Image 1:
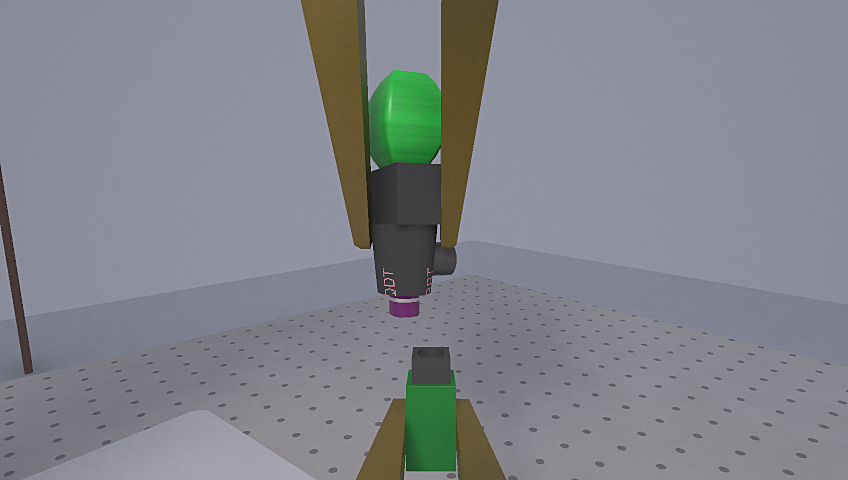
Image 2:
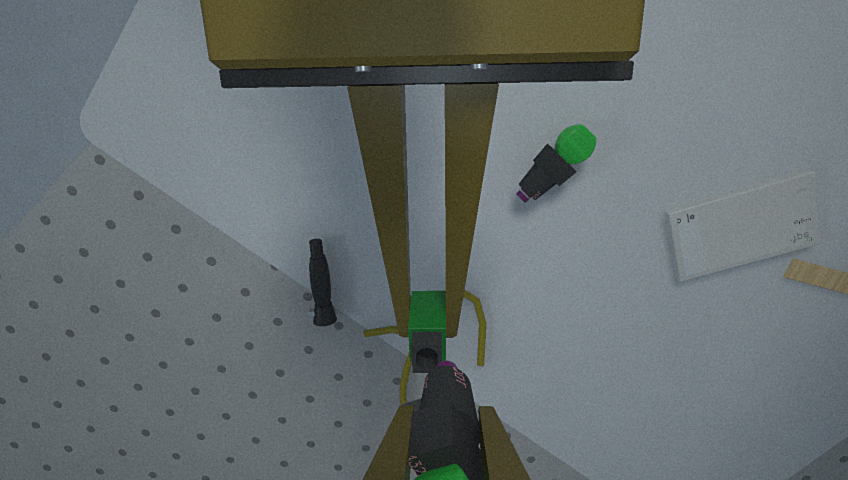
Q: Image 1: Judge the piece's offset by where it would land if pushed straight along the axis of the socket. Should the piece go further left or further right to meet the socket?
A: right

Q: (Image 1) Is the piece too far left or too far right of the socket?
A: left

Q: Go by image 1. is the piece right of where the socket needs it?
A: no

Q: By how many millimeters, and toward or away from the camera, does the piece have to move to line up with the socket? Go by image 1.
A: 6 mm away from the camera.

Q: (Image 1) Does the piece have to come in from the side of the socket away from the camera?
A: No
